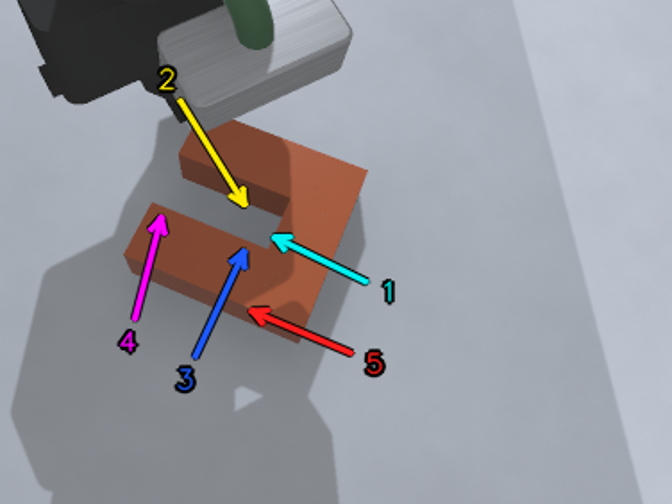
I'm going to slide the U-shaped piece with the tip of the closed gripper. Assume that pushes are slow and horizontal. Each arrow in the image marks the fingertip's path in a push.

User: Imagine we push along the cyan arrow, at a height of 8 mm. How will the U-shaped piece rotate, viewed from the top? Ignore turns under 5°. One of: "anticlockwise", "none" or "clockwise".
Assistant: none
